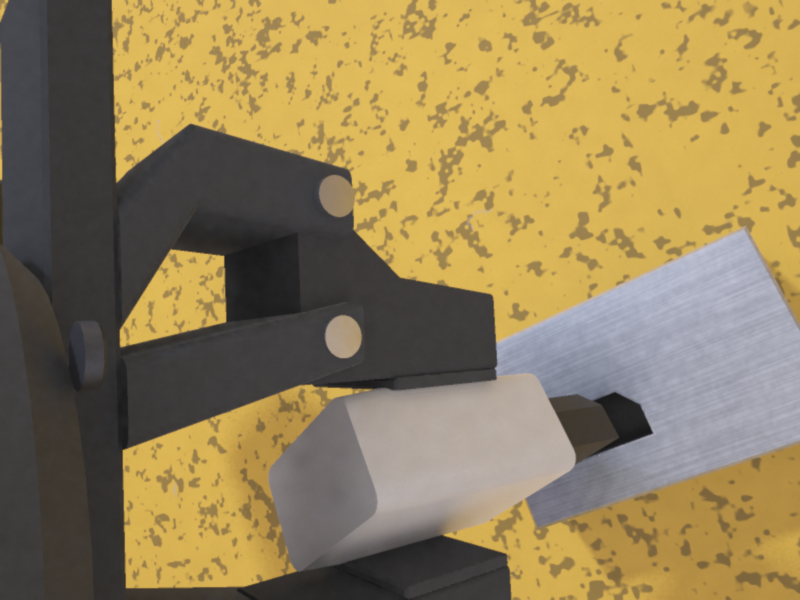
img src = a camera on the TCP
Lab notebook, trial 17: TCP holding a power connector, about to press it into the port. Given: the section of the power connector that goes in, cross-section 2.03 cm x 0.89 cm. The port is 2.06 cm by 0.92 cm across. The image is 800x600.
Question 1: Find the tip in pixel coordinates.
[561, 439]
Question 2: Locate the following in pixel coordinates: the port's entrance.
[589, 429]
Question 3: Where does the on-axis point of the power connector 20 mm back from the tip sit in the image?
[470, 457]
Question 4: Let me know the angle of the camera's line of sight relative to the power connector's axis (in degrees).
41
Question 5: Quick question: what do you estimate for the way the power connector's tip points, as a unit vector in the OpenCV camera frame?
[0.79, 0.00, 0.61]
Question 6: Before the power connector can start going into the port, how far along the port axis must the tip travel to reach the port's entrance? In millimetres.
Unclear from nearly end-on: probably 15 to 30 mm. A side view would help.
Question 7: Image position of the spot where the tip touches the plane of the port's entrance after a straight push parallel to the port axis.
[589, 428]
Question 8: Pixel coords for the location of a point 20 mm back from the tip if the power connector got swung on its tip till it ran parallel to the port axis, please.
[521, 455]
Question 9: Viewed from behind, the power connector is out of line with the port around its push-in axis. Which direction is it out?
Counterclockwise
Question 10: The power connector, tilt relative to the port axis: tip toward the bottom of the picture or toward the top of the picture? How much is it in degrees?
3 deg up
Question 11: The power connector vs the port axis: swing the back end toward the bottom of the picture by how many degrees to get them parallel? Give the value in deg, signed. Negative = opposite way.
-3
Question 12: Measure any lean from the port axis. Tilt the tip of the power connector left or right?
Left
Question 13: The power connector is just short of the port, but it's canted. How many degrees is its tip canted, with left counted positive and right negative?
-24°
